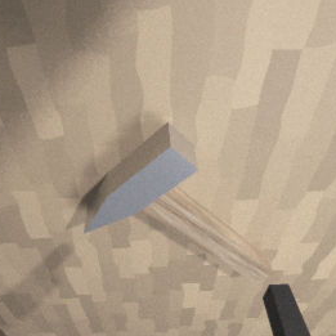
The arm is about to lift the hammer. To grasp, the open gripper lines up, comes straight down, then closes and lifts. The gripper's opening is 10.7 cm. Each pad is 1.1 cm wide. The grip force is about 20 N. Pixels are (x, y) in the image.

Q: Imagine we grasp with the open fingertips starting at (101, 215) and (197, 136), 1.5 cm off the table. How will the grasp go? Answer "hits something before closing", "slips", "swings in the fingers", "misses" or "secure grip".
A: hits something before closing
